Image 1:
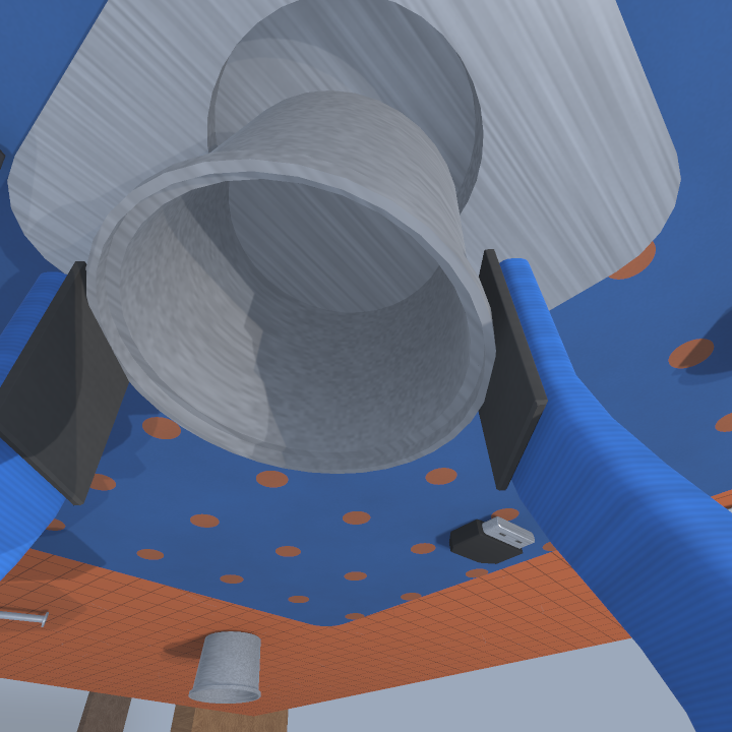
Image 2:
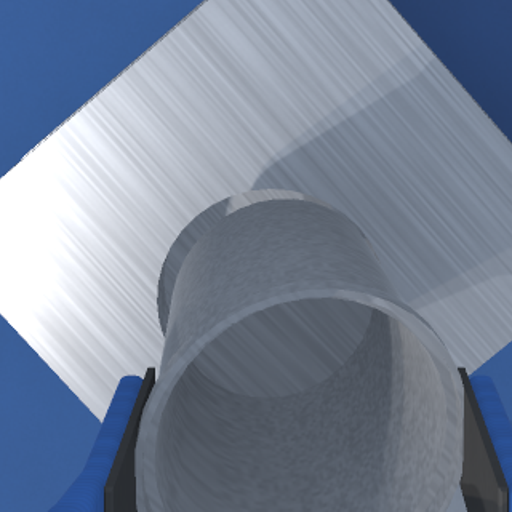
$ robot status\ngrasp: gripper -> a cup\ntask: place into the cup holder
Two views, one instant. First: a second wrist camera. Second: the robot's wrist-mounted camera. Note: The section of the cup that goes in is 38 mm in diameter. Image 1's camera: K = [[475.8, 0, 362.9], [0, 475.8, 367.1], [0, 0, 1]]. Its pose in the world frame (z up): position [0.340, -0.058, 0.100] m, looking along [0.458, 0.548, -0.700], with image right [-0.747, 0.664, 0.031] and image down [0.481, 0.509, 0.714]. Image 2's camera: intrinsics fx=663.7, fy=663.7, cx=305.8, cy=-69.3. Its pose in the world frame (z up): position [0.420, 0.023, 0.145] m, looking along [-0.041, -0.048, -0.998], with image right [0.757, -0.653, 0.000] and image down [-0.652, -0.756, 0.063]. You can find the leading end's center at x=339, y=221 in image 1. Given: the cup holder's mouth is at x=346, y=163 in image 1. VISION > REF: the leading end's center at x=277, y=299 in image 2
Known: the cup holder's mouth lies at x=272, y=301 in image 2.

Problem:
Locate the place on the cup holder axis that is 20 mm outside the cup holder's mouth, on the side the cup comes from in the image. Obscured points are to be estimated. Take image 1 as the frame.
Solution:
x=347, y=223
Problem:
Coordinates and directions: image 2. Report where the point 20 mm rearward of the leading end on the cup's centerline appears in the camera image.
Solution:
x=293, y=380
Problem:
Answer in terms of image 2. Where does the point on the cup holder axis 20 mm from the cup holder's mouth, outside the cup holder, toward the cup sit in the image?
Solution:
x=265, y=375
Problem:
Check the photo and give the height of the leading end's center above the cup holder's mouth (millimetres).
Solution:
9 mm
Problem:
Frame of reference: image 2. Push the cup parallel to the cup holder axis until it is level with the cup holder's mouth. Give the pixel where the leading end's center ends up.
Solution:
x=279, y=272
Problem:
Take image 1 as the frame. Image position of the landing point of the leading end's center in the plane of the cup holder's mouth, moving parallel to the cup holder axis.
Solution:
x=339, y=196
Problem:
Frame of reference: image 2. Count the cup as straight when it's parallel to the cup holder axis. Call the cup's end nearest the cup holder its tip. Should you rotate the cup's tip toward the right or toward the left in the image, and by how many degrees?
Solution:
Toward the right, 10°
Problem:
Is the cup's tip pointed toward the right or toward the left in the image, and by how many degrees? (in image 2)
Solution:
Toward the left, 10°
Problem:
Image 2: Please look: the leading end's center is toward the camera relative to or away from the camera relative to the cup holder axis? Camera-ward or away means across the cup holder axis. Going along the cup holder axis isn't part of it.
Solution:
Toward
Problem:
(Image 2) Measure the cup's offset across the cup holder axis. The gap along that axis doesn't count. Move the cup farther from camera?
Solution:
Yes
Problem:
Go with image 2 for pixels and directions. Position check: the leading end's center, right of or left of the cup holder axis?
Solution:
Right
